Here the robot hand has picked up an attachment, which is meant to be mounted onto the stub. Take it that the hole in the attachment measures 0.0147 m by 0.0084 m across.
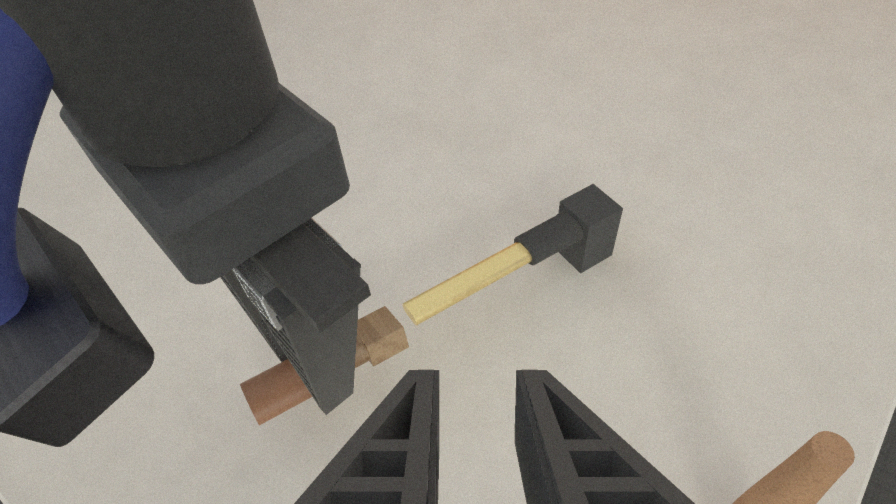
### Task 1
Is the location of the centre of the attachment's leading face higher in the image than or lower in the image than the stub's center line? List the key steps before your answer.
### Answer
Leading end at (397, 326), stub at (409, 314)
Gap along the axis ≈ 8.2 mm
Pushed straight on, it lands at (412, 317)
Its miss has a component of 4.3 px toward the bottom of the picture
Scale that way ≈ 2.09 px/mm
Offset = 4.3 / 2.09 = 2.1 mm
Final answer: Lower

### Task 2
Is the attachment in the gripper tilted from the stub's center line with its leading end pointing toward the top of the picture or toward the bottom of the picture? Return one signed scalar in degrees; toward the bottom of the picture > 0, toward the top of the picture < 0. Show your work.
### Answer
Leading end at (397, 326)
50 mm back along its center line: (299, 377)
If it were straight, that would be at (300, 379)
The difference has a component of 1.9 px toward the top of the picture
At about 2.24 px/mm, that's 1.9 / 2.24 = 0.8 mm
Its rear end leans asin(0.8 / 50) = 1° that way, so its leading end points toward the bottom of the picture
Final answer: 1

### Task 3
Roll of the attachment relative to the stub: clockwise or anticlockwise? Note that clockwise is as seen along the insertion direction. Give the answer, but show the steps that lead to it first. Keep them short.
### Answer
Across its leading end, its midline runs from (394, 315) to (400, 336)
Matched to the stub, that would run from (395, 317) to (398, 334)
So it's rolled about 14° anticlockwise
Final answer: Anticlockwise

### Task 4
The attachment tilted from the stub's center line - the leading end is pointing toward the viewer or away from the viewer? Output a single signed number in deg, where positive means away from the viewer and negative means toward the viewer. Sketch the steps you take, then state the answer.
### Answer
If it were straight, the attachment would be seen about 79° from end-on
It's seen about 78° from end-on
Its rear end leans 79 - 78 = 1° toward the viewer, so its leading end points away from the viewer
Final answer: 1

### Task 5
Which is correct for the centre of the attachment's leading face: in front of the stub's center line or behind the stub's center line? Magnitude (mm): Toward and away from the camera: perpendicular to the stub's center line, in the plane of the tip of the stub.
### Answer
In front, 1.2 mm

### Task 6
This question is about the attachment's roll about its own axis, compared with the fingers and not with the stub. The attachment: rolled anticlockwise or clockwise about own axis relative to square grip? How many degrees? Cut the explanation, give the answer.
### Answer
Anticlockwise, 15°

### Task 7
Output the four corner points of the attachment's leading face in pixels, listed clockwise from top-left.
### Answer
(384, 304), (403, 327), (409, 348), (390, 325)

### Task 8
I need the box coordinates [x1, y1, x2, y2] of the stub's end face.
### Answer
[402, 303, 416, 325]

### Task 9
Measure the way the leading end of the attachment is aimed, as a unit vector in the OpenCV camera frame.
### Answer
[0.84, -0.42, 0.33]

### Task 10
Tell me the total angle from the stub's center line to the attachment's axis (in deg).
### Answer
1°
